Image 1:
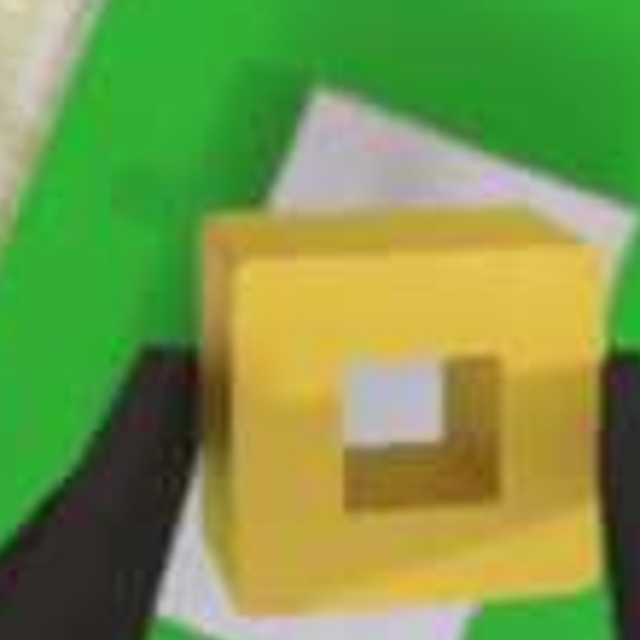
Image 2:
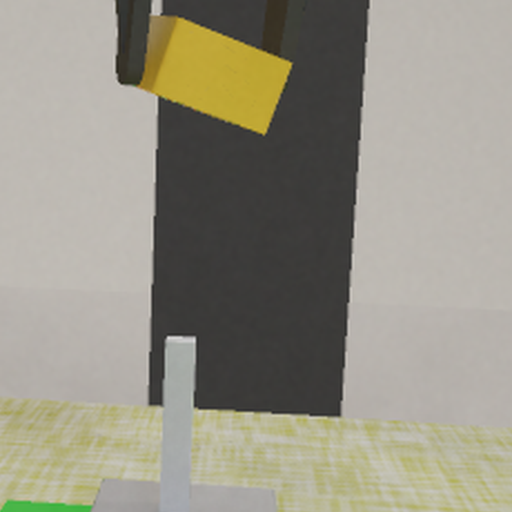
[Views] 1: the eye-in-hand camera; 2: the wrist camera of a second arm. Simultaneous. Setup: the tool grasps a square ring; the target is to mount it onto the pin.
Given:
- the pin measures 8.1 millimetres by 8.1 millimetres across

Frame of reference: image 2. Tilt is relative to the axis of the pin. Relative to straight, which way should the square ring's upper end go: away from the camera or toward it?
Its upper end should go away from the camera.
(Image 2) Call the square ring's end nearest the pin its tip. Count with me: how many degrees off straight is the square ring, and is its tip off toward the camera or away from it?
2 degrees, away from the camera.
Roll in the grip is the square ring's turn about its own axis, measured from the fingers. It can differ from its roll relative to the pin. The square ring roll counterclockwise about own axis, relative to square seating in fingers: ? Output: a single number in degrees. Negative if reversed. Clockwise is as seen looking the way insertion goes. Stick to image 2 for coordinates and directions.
-1
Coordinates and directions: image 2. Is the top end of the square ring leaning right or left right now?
Right
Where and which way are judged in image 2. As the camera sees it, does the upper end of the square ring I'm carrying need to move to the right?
No
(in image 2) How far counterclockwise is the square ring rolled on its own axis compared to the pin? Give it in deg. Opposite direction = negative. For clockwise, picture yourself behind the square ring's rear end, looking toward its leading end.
+22
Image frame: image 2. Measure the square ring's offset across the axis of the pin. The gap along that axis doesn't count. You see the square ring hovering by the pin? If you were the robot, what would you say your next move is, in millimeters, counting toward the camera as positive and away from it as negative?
+2 mm
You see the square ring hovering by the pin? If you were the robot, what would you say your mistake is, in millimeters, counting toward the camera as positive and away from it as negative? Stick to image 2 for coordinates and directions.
-2 mm
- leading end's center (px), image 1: (370, 375)
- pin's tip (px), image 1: (390, 320)
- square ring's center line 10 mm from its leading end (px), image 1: (396, 405)
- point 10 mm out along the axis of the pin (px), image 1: (386, 330)
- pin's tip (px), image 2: (181, 339)
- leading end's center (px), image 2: (190, 107)
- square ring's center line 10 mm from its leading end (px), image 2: (203, 71)
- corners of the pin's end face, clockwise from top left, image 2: (167, 335), (196, 337), (195, 343), (165, 341)
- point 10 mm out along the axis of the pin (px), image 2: (182, 303)
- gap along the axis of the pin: 63 mm
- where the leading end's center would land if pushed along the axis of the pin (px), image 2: (181, 337)
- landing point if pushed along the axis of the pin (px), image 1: (397, 302)
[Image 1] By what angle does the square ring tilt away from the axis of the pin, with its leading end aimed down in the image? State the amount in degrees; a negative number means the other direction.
-8
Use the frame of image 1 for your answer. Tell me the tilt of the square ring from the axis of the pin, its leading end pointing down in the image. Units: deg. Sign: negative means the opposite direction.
-8
